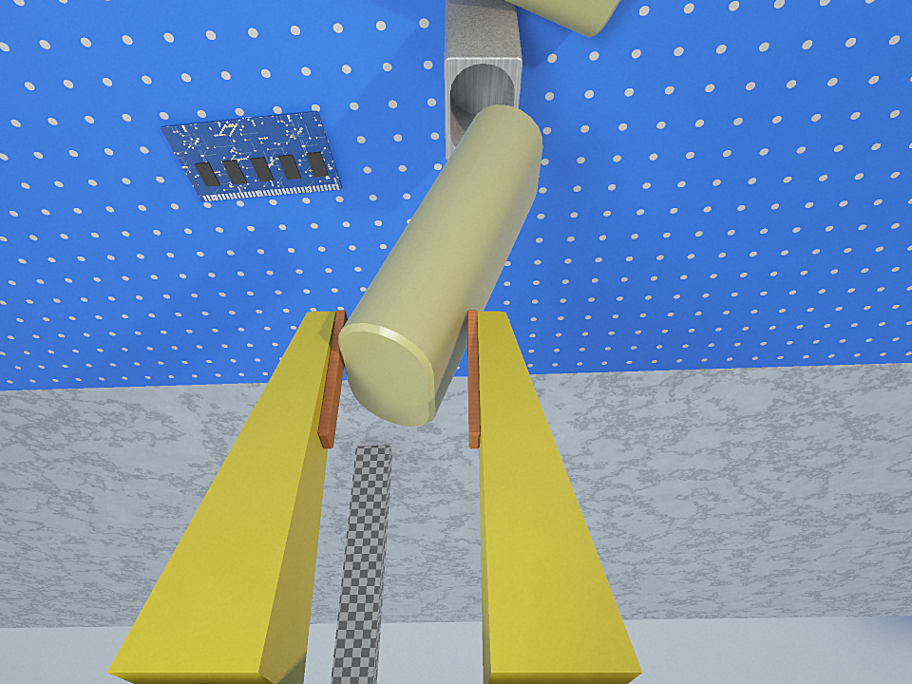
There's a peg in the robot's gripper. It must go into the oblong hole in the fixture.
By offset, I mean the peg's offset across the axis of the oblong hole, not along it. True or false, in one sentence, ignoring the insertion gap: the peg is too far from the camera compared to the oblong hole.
False, it is not too far from the camera.
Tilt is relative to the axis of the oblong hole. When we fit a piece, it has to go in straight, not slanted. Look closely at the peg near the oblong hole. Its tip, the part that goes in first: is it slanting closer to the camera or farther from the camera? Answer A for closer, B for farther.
B
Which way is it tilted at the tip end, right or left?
right
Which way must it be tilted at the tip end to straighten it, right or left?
left
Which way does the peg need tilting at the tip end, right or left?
Left
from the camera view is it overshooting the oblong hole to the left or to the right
to the right
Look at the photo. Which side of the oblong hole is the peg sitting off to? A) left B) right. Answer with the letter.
B
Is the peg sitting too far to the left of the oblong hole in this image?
No
